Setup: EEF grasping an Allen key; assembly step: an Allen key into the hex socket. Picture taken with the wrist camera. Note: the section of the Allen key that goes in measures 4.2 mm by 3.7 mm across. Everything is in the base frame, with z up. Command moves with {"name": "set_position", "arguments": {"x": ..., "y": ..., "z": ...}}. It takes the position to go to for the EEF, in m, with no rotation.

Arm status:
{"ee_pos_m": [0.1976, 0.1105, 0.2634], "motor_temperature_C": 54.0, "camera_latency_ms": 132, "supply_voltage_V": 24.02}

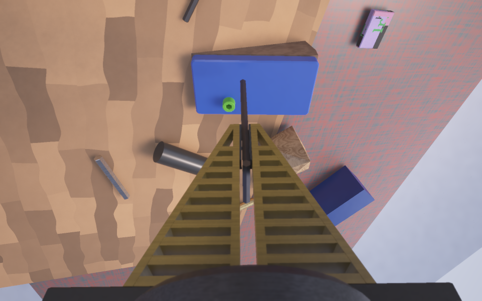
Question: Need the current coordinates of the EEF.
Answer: [0.1976, 0.1105, 0.2634]
